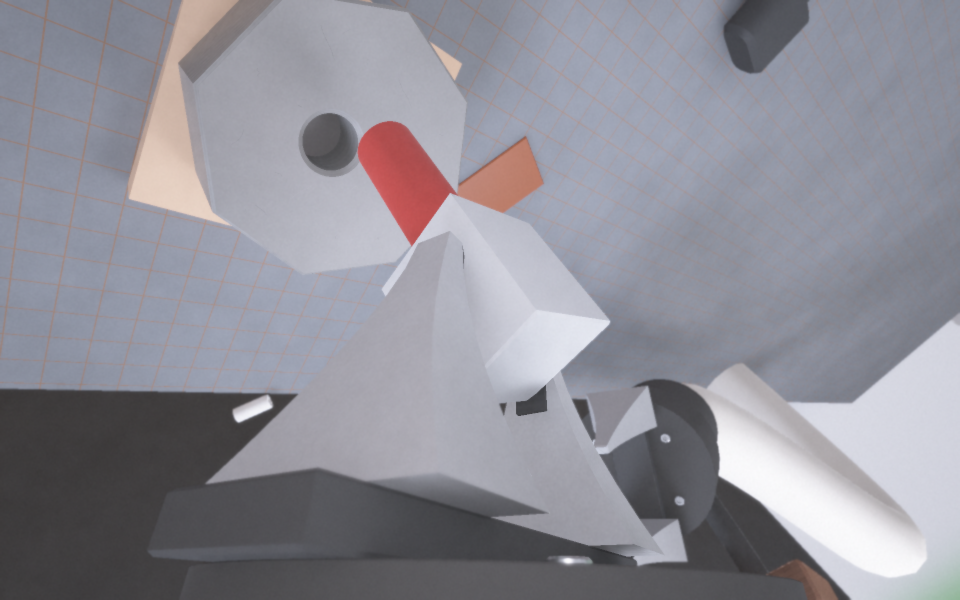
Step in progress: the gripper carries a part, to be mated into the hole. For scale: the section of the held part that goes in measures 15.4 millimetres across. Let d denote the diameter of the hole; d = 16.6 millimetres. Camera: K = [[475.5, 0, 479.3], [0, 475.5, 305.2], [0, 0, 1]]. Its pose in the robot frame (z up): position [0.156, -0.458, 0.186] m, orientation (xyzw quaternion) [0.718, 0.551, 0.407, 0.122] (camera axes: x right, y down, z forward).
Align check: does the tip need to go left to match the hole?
yes

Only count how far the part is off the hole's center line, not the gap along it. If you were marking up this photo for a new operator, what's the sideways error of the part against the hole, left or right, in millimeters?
Right, 7 mm

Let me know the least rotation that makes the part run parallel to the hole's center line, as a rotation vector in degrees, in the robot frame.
[-5, -17, 1]

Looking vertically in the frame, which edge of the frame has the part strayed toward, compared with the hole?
The top edge

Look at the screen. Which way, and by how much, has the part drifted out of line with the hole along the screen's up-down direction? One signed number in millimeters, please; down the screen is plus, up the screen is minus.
-4 mm

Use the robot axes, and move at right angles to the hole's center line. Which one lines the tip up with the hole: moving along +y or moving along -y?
-y

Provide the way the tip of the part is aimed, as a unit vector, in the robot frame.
[-0.17, -0.02, -0.99]

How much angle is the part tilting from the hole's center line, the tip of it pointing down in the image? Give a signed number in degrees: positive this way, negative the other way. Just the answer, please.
-17.7

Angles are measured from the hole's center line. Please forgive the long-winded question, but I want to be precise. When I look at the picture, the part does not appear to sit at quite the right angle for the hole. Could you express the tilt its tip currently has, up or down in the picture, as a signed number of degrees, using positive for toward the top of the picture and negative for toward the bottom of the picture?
+17.7°

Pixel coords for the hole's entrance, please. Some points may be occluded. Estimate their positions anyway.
(332, 144)

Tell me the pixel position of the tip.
(386, 148)

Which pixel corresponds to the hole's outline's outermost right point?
(359, 139)

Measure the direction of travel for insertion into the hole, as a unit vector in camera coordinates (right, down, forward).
[-0.53, -0.48, 0.69]

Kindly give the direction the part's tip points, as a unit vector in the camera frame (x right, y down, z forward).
[-0.48, -0.72, 0.50]

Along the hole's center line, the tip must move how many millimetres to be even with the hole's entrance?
25 mm

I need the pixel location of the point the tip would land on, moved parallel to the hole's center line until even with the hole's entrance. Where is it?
(353, 127)
